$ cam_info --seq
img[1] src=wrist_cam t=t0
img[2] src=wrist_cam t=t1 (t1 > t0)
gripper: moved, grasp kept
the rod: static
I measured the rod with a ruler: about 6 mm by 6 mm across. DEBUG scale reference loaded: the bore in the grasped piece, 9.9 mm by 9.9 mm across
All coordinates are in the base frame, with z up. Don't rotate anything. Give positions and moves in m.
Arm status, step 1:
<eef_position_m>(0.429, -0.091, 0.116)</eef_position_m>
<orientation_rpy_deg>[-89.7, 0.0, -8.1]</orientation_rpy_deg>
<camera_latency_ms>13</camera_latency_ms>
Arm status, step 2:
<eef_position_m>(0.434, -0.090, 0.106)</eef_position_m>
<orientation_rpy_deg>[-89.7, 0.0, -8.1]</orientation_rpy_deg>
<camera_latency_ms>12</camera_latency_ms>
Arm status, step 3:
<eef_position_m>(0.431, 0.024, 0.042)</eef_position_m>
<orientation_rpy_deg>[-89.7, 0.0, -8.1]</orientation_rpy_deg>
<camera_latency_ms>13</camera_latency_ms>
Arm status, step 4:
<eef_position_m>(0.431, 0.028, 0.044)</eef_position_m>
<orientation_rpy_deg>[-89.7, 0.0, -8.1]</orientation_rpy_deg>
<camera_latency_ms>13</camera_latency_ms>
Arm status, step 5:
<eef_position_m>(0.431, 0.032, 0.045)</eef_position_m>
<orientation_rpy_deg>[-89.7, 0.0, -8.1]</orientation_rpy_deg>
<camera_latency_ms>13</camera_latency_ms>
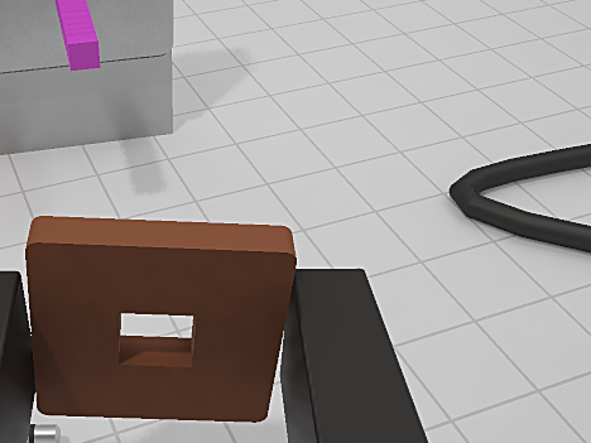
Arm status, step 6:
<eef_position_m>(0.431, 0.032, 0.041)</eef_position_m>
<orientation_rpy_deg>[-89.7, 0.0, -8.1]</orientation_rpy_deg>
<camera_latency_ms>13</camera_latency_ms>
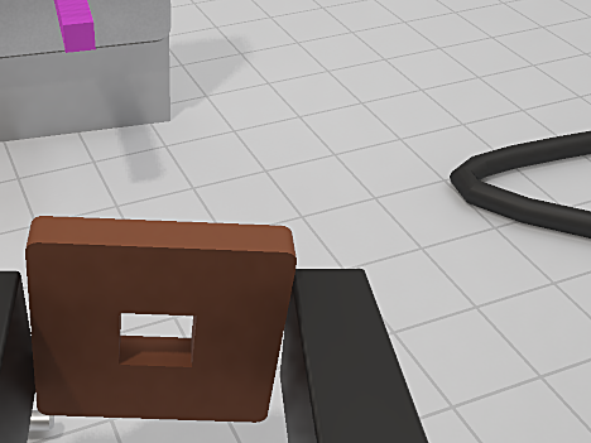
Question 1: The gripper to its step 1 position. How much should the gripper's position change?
(-0.002, -0.123, 0.075)
